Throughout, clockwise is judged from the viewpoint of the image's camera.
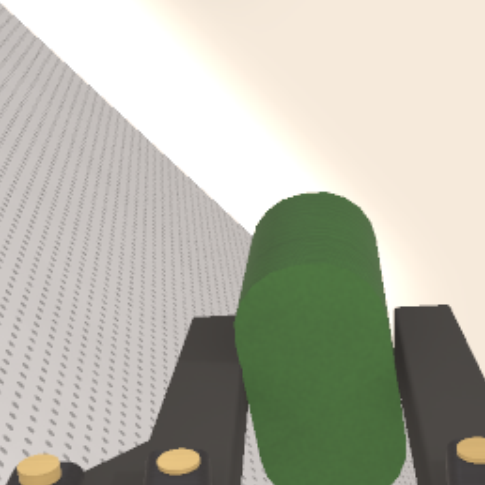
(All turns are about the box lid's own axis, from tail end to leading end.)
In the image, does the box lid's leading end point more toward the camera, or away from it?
Away
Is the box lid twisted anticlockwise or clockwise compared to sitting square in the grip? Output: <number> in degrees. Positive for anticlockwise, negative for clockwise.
7
